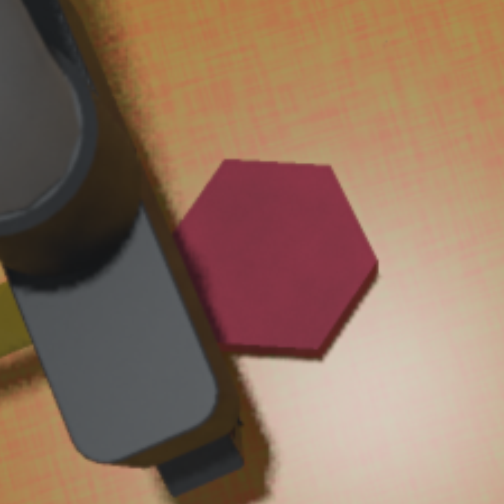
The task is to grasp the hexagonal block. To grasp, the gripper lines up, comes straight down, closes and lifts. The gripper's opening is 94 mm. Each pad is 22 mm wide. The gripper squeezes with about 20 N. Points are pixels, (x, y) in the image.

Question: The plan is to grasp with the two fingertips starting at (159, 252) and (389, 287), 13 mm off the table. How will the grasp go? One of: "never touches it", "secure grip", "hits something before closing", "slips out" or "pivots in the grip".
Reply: secure grip
